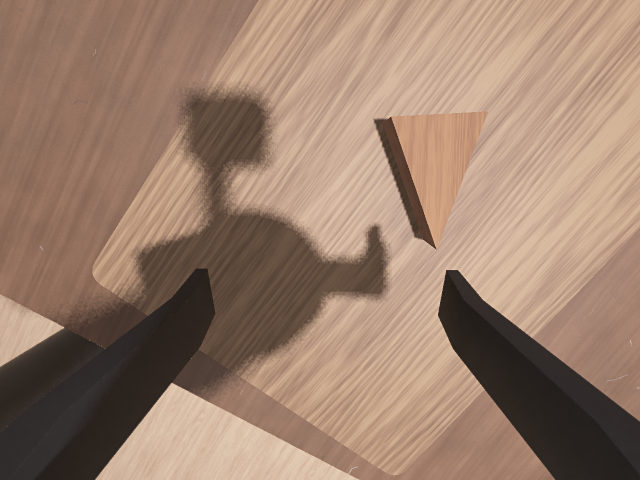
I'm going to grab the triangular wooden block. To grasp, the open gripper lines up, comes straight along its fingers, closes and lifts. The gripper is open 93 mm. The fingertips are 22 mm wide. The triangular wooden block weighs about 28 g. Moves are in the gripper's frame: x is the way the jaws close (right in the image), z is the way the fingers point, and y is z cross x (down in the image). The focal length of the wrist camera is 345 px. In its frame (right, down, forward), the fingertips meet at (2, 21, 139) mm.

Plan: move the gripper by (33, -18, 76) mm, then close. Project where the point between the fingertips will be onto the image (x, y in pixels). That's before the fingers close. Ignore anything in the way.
(383, 190)

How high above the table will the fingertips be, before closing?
12 mm

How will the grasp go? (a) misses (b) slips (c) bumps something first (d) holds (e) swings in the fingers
d
